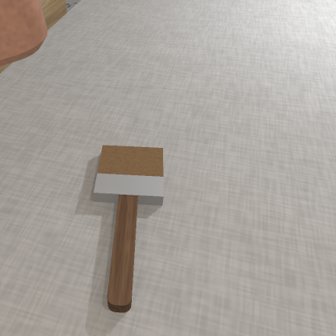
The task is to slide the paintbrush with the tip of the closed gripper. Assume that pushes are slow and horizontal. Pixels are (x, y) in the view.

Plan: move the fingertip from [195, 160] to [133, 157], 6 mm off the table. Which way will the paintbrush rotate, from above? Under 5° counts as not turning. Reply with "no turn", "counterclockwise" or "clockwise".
counterclockwise
